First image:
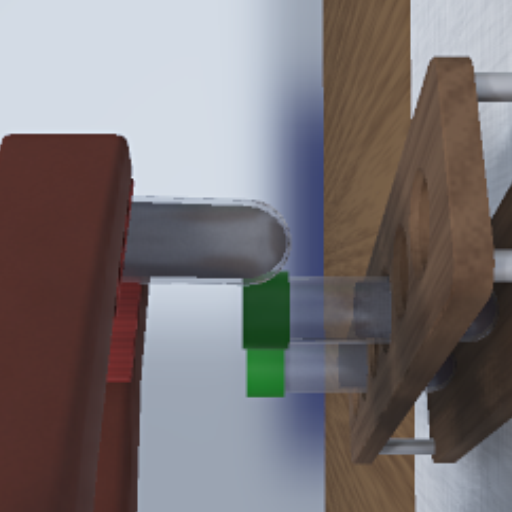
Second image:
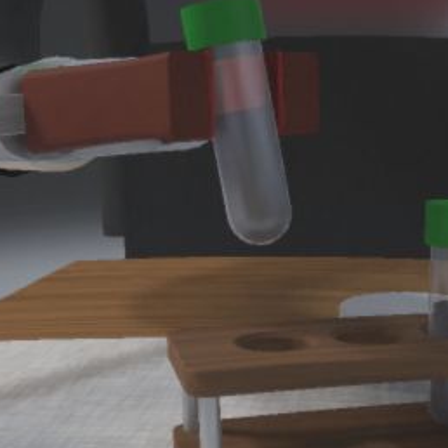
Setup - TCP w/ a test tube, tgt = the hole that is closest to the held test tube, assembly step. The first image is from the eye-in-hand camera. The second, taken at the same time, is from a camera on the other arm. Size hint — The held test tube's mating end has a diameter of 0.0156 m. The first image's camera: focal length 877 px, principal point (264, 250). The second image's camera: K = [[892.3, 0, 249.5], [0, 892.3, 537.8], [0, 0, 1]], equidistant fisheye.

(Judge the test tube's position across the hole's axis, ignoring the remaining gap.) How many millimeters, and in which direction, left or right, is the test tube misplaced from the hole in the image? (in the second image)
2.0 mm, left
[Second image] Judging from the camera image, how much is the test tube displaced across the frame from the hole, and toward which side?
2.0 mm toward the left
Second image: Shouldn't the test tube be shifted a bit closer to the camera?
Yes
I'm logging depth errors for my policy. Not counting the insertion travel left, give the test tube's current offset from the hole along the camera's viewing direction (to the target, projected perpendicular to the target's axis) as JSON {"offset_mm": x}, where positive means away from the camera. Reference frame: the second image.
{"offset_mm": 4.0}
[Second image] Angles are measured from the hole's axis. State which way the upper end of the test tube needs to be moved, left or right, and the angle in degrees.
Right, 9 degrees
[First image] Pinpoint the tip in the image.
(289, 243)
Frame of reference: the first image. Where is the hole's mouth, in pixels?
(419, 224)
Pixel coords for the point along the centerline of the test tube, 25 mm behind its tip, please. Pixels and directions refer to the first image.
(152, 239)
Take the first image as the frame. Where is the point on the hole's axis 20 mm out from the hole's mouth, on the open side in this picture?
(311, 224)
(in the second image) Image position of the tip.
(265, 243)
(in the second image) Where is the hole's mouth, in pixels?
(275, 340)
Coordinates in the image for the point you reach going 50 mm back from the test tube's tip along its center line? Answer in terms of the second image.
(227, 45)
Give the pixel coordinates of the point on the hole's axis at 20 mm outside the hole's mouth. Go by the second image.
(273, 262)
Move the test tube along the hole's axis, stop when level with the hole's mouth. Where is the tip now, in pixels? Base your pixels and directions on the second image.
(267, 337)
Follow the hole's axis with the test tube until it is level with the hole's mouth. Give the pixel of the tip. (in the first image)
(421, 243)
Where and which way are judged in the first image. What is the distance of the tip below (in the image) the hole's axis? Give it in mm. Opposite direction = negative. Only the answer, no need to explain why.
3.5
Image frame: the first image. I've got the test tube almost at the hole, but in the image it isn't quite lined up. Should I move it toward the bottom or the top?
top
